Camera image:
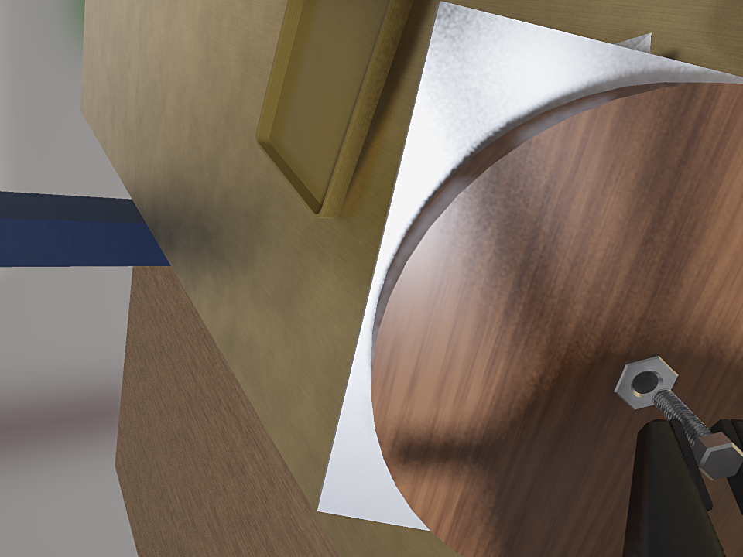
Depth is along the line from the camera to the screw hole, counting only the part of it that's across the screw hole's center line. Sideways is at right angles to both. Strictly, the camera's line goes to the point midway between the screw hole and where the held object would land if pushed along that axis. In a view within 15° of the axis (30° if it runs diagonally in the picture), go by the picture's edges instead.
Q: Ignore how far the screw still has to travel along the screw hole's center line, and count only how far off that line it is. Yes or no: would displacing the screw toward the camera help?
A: No
